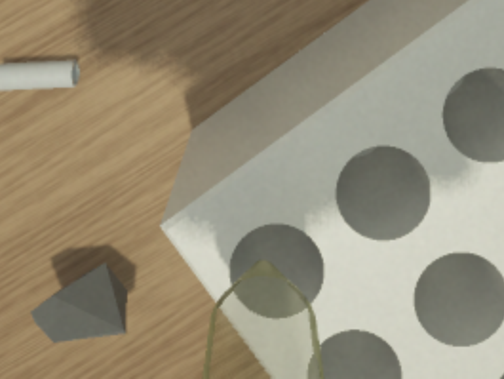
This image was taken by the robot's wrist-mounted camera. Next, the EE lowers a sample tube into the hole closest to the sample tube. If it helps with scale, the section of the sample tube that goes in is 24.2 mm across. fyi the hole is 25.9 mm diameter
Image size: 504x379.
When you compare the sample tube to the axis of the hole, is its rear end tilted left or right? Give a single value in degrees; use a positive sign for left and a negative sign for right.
0

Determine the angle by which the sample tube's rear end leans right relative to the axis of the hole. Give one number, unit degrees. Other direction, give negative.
0

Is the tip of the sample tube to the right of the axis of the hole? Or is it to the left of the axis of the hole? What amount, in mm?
Left, 3.6 mm

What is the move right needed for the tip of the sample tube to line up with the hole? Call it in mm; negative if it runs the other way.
3.6

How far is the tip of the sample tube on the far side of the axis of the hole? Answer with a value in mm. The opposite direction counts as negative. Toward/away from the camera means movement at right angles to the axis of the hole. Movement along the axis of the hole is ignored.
-3.8

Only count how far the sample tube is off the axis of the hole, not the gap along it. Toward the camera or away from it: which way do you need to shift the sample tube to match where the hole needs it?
Away

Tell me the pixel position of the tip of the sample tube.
(263, 271)

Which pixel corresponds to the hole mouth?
(276, 271)

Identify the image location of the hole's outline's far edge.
(277, 318)

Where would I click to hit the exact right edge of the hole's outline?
(324, 270)

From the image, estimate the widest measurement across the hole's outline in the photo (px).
95 px

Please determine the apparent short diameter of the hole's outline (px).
94 px

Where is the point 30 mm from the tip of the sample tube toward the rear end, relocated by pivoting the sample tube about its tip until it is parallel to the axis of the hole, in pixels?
(263, 358)

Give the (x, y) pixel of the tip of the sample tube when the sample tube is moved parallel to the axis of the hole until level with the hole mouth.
(263, 257)
